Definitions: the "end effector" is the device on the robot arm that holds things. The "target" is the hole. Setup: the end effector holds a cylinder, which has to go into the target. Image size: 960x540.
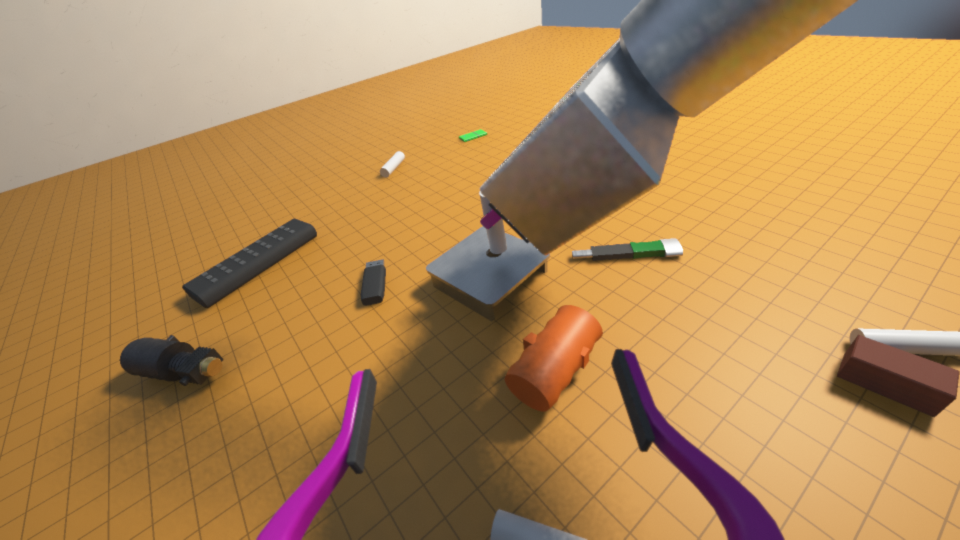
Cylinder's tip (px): (498, 248)
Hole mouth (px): (494, 252)
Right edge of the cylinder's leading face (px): (507, 247)
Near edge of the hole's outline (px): (494, 257)
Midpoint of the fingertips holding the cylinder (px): (490, 217)
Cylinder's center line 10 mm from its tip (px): (496, 236)
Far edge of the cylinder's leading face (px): (497, 243)
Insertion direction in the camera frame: [0.14, 0.76, 0.63]
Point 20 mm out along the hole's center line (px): (490, 229)
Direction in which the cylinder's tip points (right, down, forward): [0.16, 0.75, 0.64]
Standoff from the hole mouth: 11.1 mm
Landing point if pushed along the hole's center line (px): (500, 261)

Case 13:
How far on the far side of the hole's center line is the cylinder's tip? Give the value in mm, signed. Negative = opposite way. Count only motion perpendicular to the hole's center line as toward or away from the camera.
-11.0

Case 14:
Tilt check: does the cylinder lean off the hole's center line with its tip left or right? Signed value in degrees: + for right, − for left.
2

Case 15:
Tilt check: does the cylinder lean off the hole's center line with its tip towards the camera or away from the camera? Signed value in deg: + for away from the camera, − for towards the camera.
1
